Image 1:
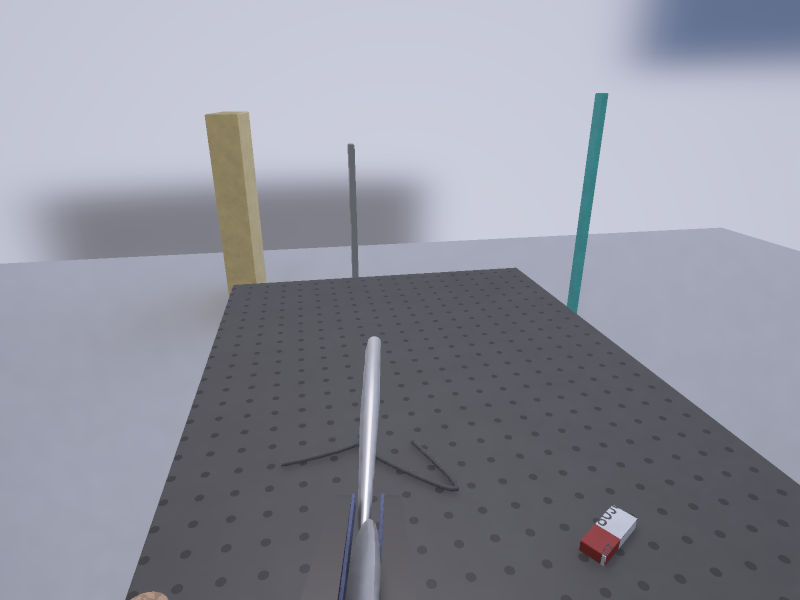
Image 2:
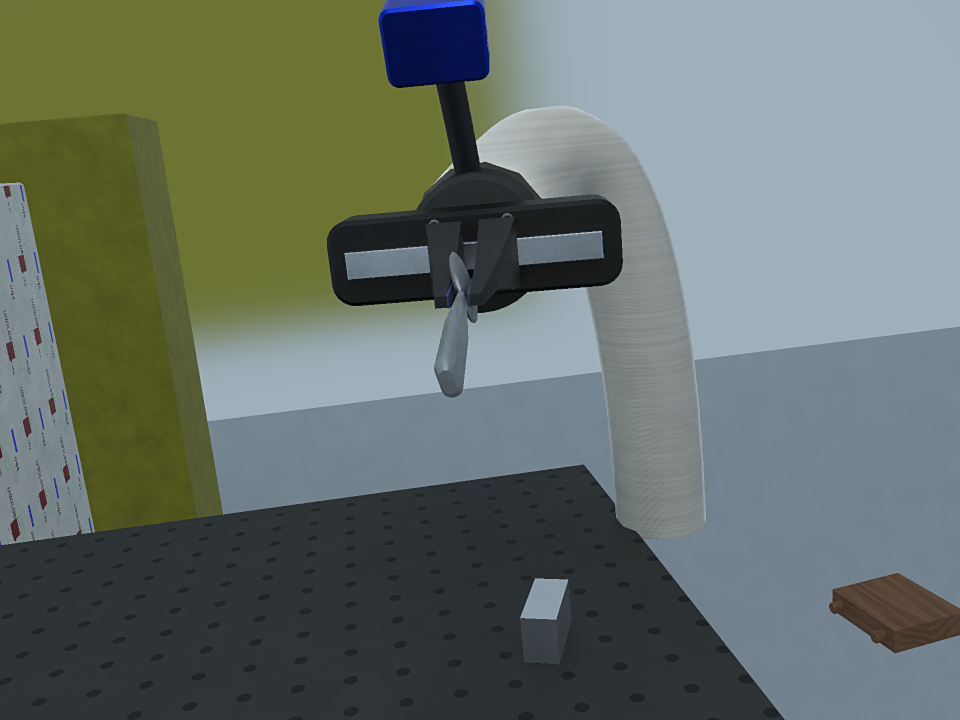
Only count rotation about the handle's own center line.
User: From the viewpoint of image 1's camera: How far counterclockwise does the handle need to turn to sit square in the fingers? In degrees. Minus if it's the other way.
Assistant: 14
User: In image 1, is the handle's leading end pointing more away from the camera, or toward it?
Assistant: Away
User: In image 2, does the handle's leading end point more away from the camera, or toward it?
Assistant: Toward
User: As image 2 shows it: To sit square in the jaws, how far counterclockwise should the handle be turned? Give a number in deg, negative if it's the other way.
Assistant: -14
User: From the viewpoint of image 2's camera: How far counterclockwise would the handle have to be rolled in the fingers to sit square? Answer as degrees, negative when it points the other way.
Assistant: -14
